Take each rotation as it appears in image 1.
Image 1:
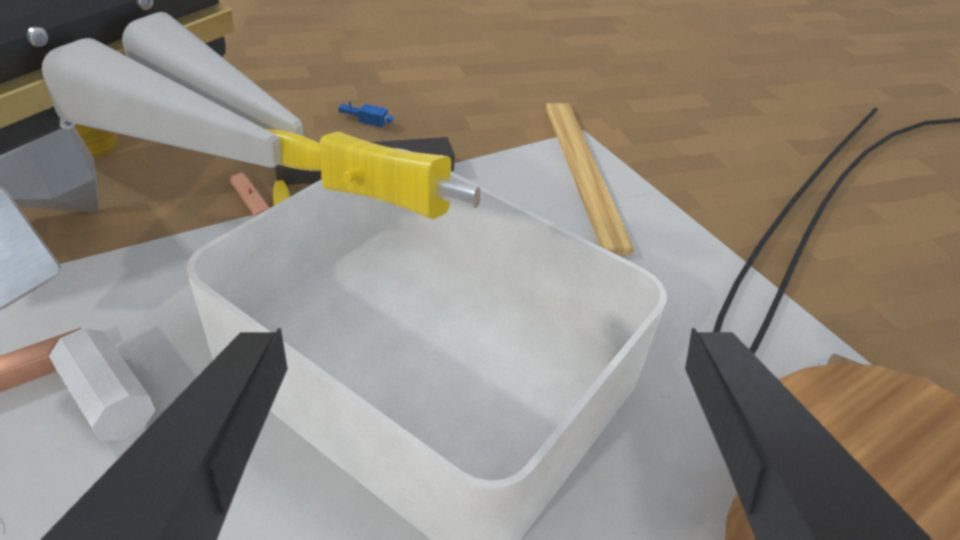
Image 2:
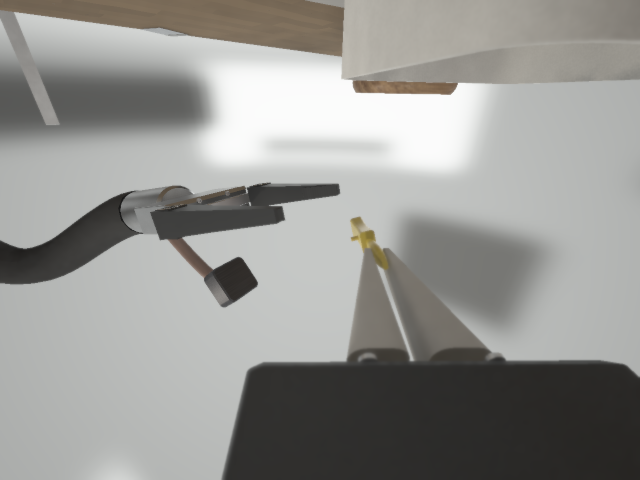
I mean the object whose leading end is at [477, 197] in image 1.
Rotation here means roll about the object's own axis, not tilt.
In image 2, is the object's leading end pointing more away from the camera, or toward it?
Away
